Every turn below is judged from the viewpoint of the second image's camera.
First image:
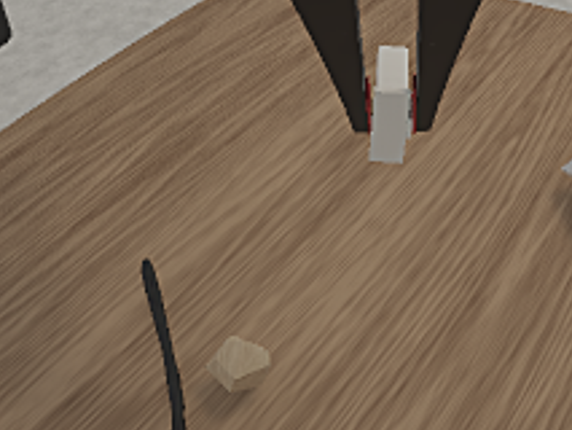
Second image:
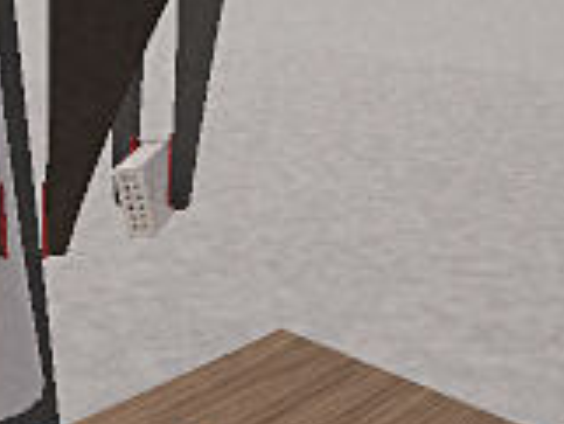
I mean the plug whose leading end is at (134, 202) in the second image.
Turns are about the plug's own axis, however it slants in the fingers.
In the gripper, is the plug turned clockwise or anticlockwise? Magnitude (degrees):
6° anticlockwise
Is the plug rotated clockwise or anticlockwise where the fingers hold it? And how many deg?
6° anticlockwise
